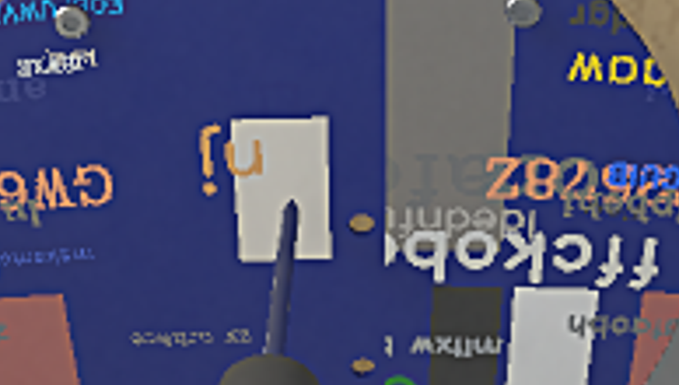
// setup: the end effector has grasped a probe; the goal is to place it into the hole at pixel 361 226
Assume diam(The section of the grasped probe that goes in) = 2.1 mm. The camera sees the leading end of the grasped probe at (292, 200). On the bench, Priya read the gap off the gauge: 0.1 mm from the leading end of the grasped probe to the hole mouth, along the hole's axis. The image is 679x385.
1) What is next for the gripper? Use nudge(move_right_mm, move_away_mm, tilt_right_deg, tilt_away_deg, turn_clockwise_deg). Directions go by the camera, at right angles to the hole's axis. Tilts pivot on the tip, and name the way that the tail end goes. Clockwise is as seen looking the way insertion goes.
nudge(8.7, 3.1, 0, 0, 0)
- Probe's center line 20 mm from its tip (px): (282, 284)
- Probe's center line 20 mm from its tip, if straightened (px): (282, 284)
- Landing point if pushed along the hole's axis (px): (292, 200)
